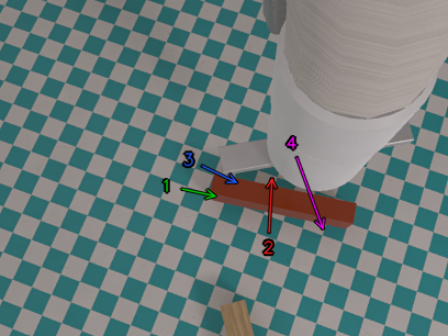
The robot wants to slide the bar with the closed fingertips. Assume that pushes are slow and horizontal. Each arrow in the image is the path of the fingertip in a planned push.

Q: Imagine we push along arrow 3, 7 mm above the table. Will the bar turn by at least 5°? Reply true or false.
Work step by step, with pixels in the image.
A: The push goes from (201, 165) to (236, 182).
In the image, it goes mostly right.
The center of mass is at (281, 201).
The push's line passes through the center of mass.
Pushing right, through the center of mass, slides it with almost no turn.
Answer: false
